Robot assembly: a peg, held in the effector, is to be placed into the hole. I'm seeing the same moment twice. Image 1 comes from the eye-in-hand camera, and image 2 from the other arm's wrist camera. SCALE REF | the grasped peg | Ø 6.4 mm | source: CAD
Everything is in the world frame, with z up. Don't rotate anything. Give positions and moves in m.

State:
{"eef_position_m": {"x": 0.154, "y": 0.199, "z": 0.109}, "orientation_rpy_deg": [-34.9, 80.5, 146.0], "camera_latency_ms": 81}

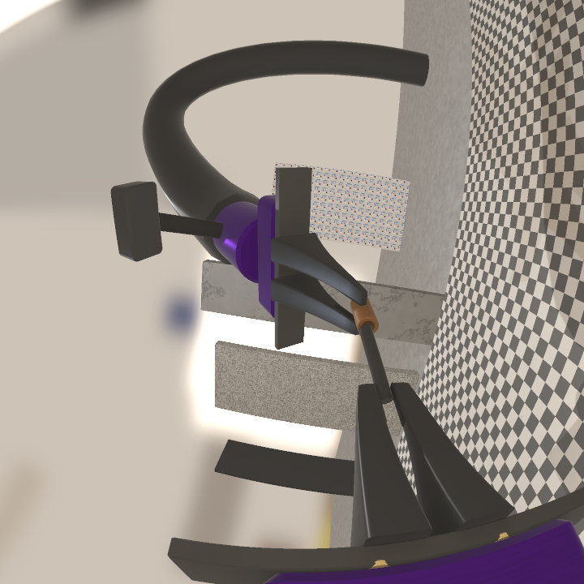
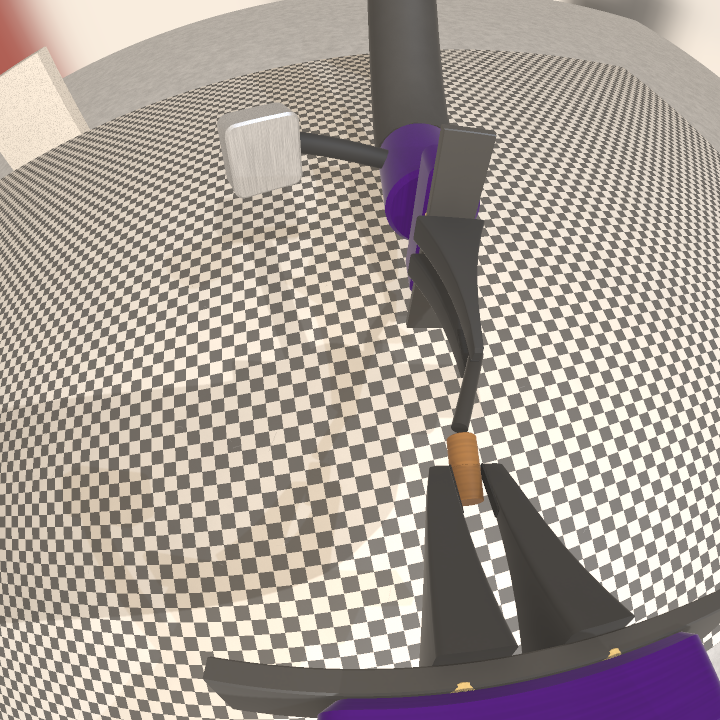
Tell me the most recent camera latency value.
81 ms
